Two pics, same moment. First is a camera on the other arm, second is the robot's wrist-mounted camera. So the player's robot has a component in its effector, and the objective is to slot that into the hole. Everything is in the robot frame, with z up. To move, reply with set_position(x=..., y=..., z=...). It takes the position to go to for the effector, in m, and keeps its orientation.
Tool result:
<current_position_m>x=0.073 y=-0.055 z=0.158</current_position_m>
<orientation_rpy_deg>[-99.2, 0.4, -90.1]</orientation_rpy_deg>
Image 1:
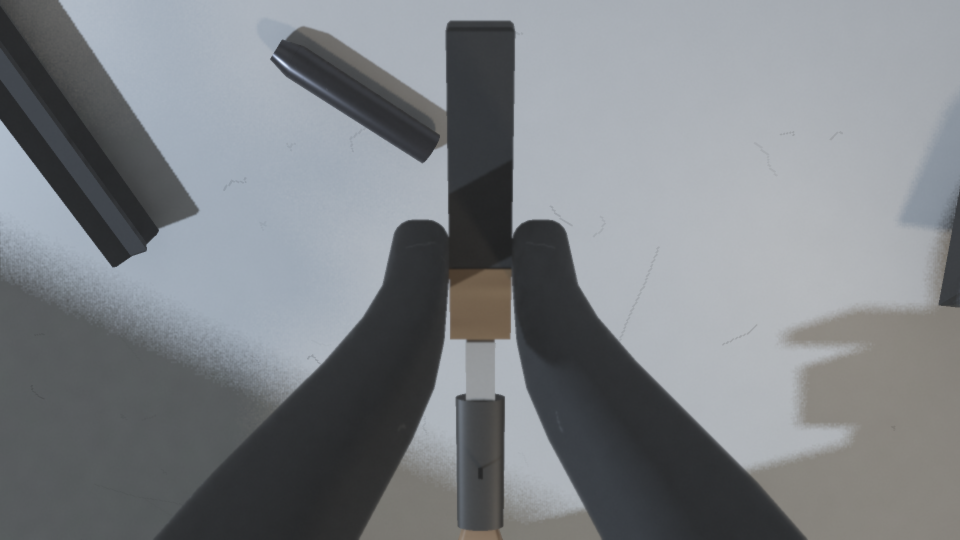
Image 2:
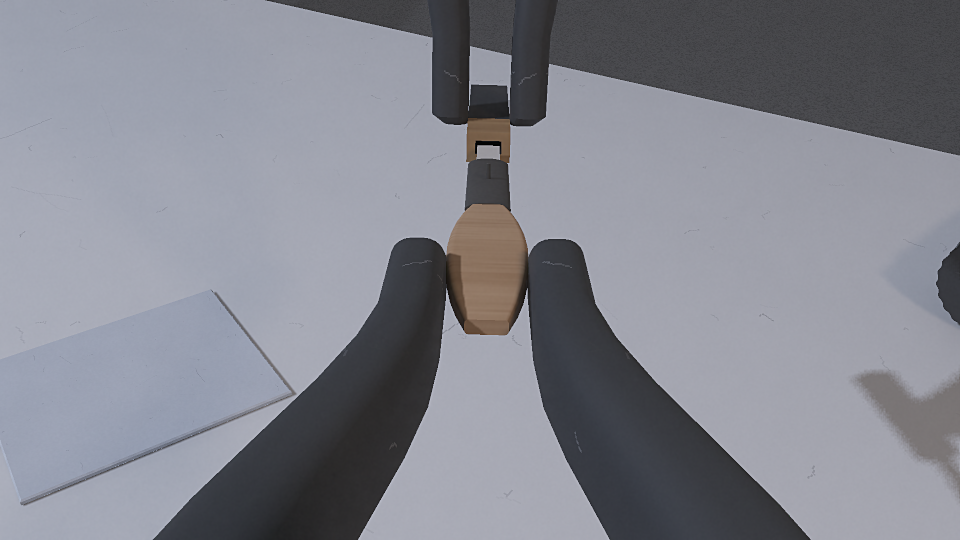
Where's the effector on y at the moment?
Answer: -0.055

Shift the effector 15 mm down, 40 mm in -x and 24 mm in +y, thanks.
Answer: set_position(x=0.033, y=-0.031, z=0.143)
